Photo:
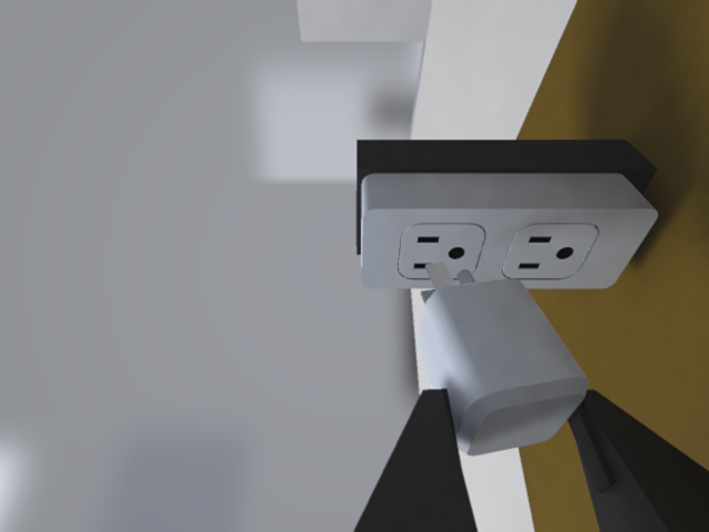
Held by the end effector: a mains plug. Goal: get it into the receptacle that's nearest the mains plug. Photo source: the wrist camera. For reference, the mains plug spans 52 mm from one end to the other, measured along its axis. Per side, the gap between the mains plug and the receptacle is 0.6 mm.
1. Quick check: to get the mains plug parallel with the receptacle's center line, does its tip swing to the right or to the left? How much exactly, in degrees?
10° right
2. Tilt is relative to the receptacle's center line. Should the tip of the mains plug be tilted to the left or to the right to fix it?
The tip should be tilted to the right.
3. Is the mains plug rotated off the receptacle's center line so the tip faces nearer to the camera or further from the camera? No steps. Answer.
nearer
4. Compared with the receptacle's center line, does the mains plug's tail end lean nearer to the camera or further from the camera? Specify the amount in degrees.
4° further
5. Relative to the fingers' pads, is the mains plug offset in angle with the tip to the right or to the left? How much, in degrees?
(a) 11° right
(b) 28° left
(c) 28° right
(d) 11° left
d
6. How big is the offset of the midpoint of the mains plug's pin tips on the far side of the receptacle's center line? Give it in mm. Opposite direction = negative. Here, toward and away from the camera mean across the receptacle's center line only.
-1.0
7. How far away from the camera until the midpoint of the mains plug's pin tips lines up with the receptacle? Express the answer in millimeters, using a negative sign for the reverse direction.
1.0
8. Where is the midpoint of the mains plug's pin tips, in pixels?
(446, 275)
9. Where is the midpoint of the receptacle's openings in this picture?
(440, 253)
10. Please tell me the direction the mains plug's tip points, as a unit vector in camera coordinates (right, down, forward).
[-0.19, -0.68, 0.71]
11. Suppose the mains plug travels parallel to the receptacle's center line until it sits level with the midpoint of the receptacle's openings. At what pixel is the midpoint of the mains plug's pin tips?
(440, 251)
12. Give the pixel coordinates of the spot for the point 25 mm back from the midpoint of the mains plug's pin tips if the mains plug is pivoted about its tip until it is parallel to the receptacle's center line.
(460, 336)
